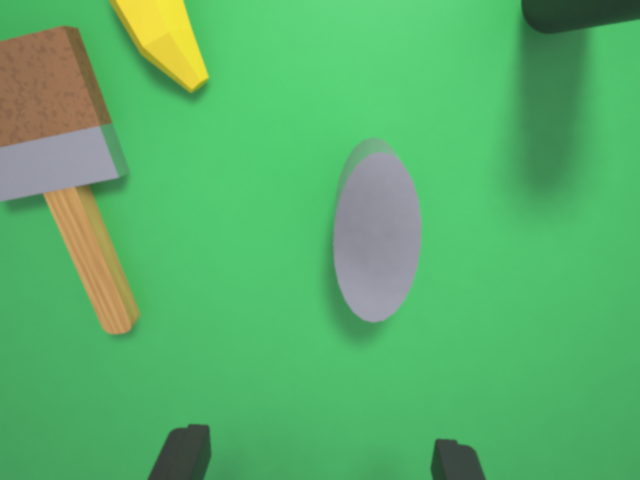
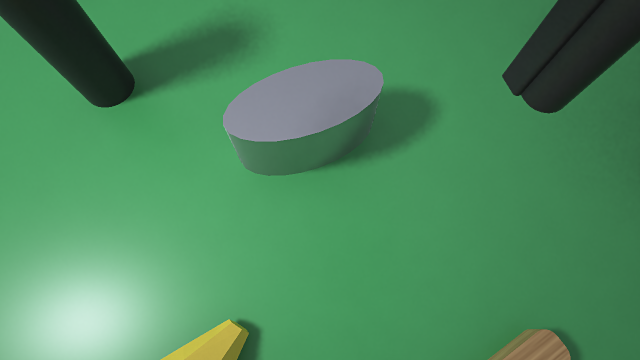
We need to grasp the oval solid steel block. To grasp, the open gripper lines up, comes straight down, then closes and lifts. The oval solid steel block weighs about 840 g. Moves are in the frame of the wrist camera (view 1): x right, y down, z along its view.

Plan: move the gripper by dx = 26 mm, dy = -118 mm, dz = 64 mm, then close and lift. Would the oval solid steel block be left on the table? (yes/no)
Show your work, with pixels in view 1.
Open fingertips: (299, 132) and (453, 138)
Their height above the table: 13 mm
Way in: clear.
The fingers overlap it by 30 mm from their tips.
They meet a corner or a slope.
That's too steep for friction to hold.
Answer: yes
